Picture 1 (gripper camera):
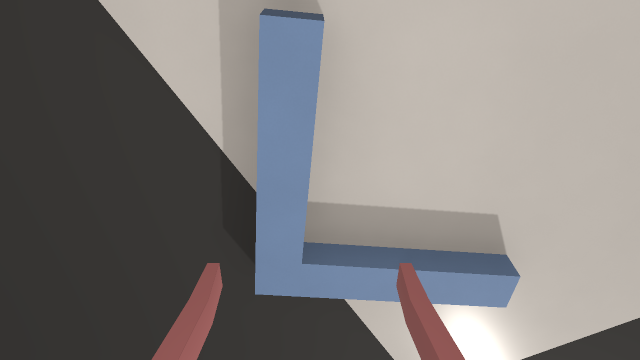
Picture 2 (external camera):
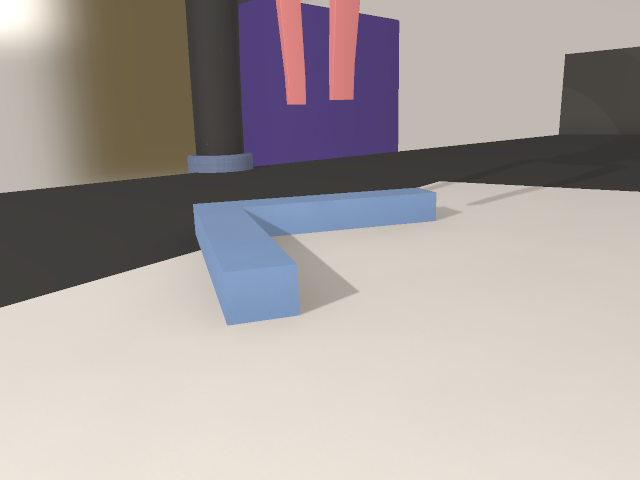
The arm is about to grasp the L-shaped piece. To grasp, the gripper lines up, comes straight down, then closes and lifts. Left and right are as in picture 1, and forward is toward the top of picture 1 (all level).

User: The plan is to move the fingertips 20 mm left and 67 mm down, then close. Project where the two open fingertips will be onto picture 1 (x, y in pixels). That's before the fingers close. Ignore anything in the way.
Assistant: [206, 180] and [332, 180]

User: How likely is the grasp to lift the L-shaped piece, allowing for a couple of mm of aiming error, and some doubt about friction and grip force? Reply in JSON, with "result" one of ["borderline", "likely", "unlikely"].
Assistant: {"result": "likely"}

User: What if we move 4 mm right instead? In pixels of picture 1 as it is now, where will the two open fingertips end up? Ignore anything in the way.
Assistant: [231, 274] and [408, 274]

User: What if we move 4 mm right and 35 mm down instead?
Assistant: [245, 216] and [391, 217]
